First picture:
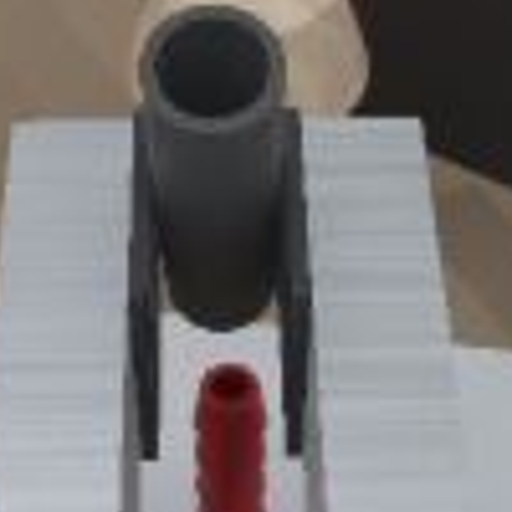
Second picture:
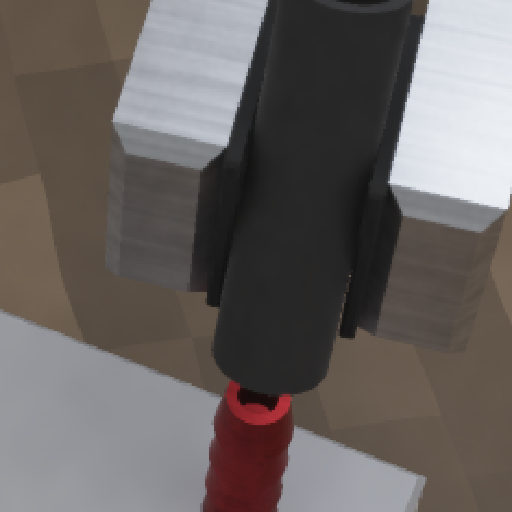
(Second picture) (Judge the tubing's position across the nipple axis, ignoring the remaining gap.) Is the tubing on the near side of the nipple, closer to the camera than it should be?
Yes

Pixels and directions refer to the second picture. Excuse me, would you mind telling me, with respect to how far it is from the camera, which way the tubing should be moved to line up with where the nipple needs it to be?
Farther from the camera

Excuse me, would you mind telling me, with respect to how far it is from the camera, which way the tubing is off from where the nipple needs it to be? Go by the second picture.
Too near the camera

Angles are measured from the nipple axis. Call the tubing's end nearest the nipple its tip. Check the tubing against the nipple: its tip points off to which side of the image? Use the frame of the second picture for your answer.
Left

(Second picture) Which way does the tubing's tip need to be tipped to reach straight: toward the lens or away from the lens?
Away from the lens, by 19°.
